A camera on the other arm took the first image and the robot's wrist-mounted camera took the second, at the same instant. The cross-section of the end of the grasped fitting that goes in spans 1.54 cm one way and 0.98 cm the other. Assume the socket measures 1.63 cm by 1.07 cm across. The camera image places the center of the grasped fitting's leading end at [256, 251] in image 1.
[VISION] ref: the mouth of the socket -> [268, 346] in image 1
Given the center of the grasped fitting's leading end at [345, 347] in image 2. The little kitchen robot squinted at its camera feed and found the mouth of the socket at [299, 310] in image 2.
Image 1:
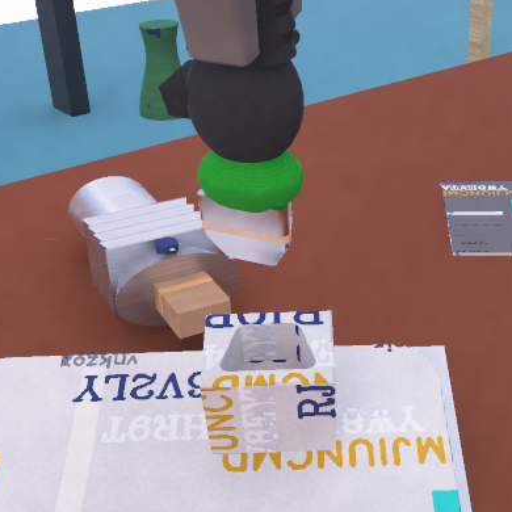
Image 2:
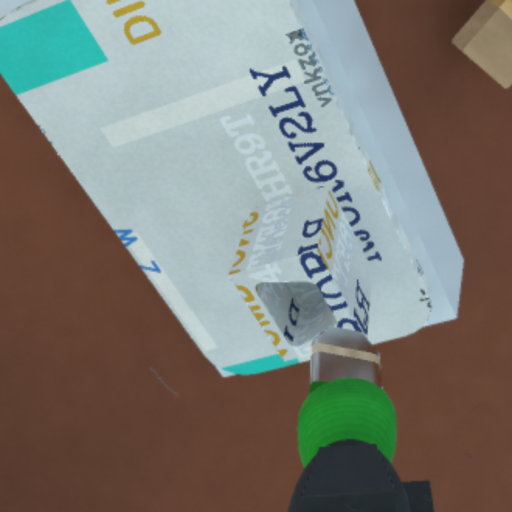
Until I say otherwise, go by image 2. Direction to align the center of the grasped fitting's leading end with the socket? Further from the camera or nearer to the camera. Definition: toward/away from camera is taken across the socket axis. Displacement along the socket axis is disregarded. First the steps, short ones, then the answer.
Image 2: tip at [345, 347], socket at [299, 310]
Image 1: tip at [256, 251], socket at [268, 346]
Let g be the gap along the axis, d the offset away from image 2's camera, and s the offset to the right in image 2
s ≈ 8.5 mm
In image 2 it looks 4.2 mm out along the axis: 0.72 g + 0.69 d - 0.03 s = 4.2
In image 1 it looks 16.2 mm out along the axis: 0.67 g - 0.42 d + 0.61 s = 16.2
Solving: g = 12.4 mm, d = -6.5 mm
=> further
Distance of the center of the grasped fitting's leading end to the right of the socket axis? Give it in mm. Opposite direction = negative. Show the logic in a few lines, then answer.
Tip at [345, 347], socket at [299, 310]
Gap along the axis ≈ 12.4 mm
Pushed straight in, it lands at [351, 290]
Its miss has a component of 48.8 px to the right
Scale that way ≈ 5.75 px/mm
Offset = 48.8 / 5.75 = 8.5 mm
=> 8.5
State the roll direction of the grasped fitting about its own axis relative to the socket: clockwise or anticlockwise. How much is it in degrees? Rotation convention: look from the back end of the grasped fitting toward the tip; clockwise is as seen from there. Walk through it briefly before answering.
Across its tip, its midline runs from [326, 348] to [364, 346]
Matched to the socket, that would run from [328, 353] to [363, 341]
So it's rolled about 22° clockwise
=> 22° clockwise
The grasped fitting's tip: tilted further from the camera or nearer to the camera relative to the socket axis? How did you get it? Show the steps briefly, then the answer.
Tip at [345, 347]
20 mm back along its center line: [348, 469]
If it were straight, that would be at [332, 473]
The difference has a component of 5.1 px nearer to the camera
At about 4.87 px/mm, that's 5.1 / 4.87 = 1.0 mm
Its back end leans asin(1.0 / 20) = 3° that way, so its tip points further from the camera
=> further
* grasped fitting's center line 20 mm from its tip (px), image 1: [248, 147]
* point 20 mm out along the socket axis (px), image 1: [260, 260]
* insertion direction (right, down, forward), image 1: [0.01, 0.70, 0.71]
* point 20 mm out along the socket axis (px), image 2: [279, 411]
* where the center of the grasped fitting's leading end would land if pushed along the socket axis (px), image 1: [261, 302]
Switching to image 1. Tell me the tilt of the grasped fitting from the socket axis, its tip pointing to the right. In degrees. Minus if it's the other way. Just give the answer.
-1
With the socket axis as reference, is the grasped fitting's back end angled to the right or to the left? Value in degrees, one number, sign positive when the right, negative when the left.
1
